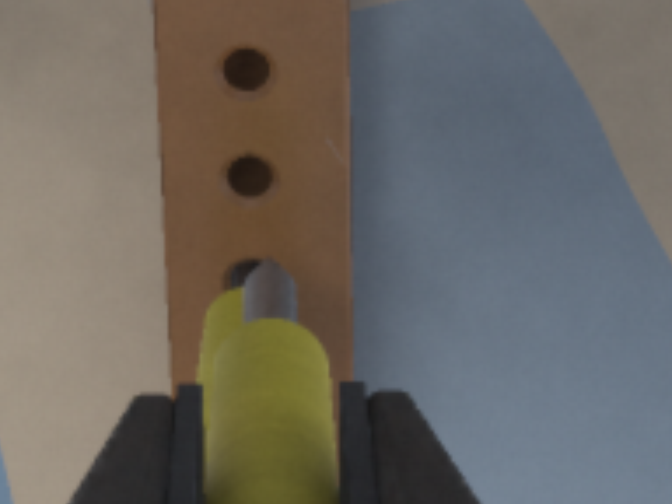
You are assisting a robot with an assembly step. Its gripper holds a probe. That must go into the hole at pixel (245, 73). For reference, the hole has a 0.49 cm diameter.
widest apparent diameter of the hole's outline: 48 px
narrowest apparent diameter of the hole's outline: 43 px
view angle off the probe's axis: 22 degrees
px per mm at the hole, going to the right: 9.7
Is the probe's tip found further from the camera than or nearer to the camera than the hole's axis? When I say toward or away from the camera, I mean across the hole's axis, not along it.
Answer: further
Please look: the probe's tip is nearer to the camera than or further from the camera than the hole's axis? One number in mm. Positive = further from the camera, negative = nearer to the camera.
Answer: 3
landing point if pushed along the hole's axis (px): [282, 107]
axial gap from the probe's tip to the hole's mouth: 31 mm
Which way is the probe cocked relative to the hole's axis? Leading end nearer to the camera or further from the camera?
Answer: further
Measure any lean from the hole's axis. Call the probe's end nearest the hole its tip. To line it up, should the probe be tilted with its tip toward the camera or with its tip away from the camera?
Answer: Tilt it 8° with its tip toward the camera.
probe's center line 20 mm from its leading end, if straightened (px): [257, 391]
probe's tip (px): [269, 260]
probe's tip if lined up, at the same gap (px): [226, 220]
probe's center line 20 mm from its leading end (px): [270, 359]
